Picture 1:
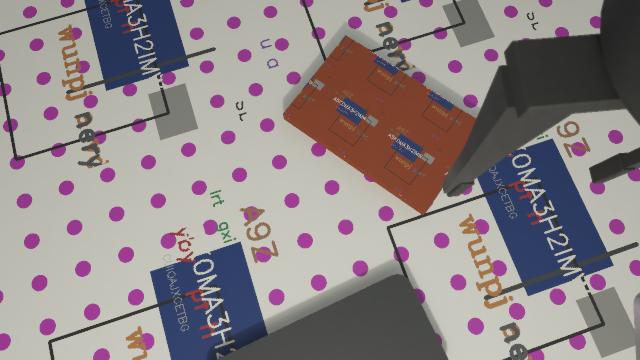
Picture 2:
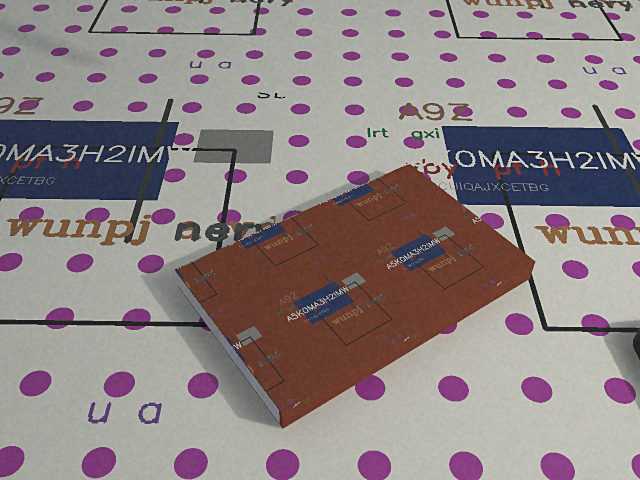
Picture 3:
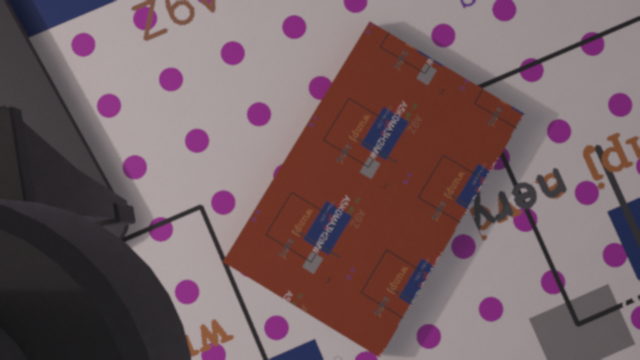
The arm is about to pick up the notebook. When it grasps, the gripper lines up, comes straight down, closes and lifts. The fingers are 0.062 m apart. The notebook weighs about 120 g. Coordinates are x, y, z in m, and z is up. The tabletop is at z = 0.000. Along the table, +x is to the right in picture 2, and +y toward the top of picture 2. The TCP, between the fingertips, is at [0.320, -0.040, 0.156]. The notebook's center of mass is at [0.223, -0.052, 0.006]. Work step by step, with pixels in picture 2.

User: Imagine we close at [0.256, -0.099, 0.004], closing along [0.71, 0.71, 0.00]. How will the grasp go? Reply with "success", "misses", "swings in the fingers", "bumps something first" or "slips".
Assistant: Open fingertips: [392, 408] and [485, 320]
Their height above the table: 0.004 m
Way in: clear.
Between the pads: nothing. They close 0.006 m to the side of it.
Answer: misses
